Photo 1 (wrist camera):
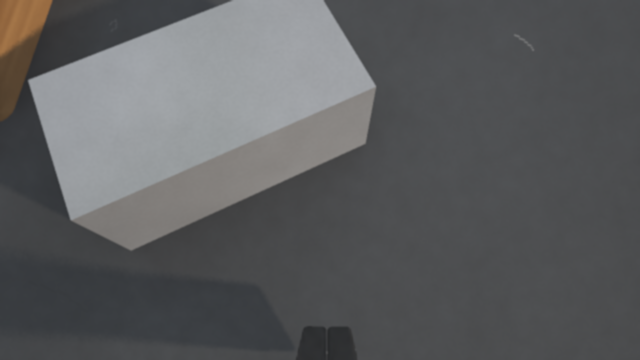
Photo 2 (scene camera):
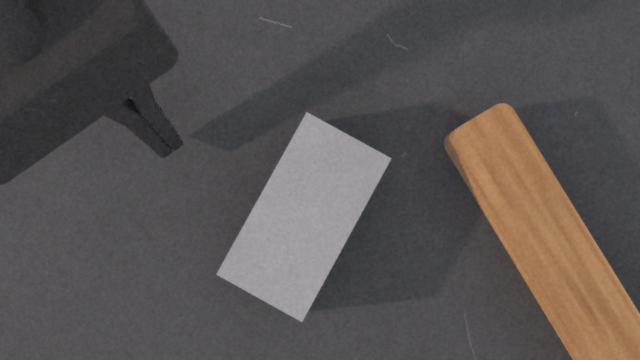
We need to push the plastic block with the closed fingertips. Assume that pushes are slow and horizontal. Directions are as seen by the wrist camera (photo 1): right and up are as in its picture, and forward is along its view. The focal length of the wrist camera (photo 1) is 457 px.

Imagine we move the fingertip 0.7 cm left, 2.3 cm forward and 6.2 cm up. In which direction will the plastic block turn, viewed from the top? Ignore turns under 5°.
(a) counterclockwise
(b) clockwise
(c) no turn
a

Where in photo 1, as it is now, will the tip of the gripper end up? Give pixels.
[301, 106]

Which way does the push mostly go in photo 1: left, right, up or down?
up

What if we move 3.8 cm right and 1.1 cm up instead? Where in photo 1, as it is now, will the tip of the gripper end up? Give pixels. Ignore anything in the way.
[486, 307]

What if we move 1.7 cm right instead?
[399, 353]
